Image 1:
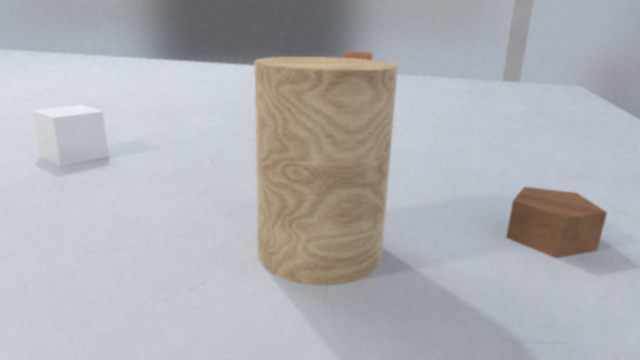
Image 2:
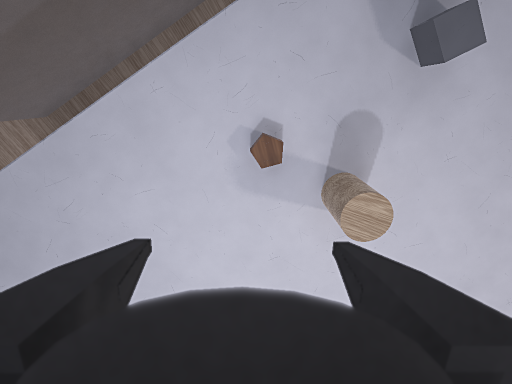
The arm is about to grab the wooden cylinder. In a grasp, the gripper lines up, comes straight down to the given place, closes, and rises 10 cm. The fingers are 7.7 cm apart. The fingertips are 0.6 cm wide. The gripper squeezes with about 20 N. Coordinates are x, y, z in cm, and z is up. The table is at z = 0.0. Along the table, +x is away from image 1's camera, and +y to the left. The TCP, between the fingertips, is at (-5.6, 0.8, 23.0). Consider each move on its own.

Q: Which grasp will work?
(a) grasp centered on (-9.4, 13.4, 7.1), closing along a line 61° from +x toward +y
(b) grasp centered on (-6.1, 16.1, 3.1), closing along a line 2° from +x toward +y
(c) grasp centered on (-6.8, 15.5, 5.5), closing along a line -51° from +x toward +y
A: (a)

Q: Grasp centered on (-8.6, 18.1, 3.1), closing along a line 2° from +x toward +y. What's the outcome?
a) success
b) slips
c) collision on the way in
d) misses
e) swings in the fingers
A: d

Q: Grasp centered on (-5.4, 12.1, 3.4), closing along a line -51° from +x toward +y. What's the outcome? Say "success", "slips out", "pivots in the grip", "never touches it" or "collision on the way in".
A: collision on the way in

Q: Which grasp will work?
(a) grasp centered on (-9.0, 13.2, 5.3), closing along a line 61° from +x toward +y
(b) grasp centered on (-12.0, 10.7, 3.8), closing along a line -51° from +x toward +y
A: (a)

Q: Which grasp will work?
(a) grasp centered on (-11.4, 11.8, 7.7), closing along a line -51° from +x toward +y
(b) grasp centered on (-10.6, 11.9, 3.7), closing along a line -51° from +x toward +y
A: (b)
